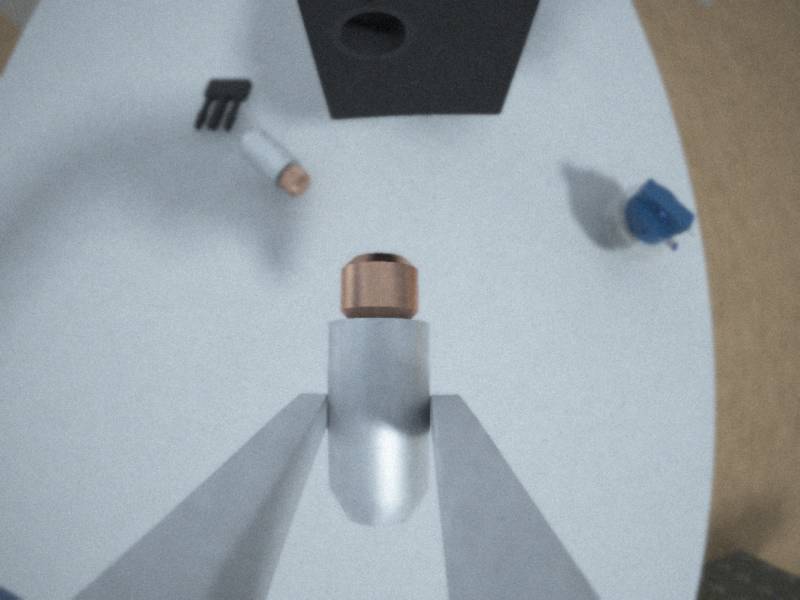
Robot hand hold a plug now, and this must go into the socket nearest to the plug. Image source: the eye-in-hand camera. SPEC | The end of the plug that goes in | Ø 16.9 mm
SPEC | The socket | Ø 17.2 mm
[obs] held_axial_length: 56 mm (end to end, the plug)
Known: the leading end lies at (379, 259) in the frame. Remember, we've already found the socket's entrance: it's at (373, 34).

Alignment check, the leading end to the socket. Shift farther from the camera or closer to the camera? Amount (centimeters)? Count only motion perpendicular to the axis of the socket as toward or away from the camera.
0.71 cm closer
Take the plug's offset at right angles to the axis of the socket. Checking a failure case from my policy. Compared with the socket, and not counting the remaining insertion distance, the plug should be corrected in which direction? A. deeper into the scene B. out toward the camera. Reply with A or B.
B
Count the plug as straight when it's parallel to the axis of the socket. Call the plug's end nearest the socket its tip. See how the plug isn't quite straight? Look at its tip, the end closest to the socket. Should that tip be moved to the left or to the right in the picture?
Left
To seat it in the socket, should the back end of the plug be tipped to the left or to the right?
right
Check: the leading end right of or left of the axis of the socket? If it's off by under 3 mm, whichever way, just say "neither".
neither
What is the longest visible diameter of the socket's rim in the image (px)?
67
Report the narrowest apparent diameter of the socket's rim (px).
44
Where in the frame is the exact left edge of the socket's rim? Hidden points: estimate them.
(340, 35)
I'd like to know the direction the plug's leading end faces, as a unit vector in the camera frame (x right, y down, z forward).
[0.00, -0.99, 0.16]
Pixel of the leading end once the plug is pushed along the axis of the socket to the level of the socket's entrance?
(375, 51)
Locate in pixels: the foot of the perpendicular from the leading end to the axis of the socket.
(377, 251)
